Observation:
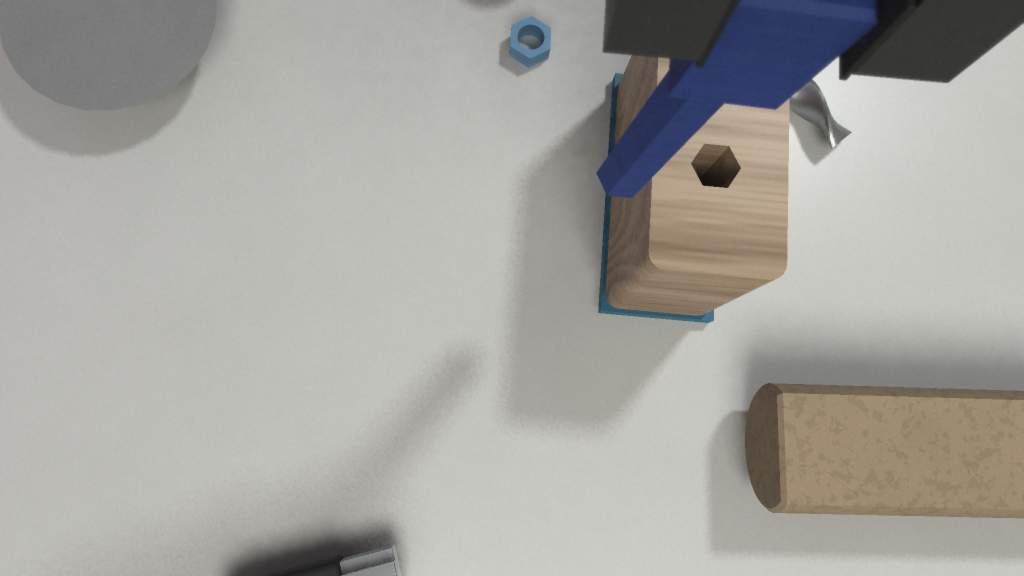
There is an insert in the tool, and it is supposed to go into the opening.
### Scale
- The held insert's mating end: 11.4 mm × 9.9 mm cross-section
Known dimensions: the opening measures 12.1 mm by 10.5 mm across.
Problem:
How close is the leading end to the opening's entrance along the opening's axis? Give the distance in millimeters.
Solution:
6.4 mm
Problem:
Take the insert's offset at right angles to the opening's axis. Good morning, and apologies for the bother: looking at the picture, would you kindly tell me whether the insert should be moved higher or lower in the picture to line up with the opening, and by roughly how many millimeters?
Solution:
Higher, by 5.2 mm
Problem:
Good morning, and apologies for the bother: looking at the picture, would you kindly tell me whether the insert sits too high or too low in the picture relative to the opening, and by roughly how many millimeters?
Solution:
Too low, by 5.2 mm
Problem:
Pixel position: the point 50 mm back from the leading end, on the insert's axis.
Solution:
(694, 86)
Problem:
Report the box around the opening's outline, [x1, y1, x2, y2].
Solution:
[692, 144, 739, 187]
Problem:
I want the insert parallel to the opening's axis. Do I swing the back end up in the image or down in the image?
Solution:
Up
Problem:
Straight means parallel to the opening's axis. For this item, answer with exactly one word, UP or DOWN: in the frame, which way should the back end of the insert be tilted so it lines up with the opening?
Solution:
UP
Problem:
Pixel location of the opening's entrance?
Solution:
(716, 165)
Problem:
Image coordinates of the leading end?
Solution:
(620, 176)
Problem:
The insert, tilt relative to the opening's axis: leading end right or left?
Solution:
Left
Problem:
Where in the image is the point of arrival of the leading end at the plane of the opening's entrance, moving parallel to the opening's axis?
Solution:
(615, 185)
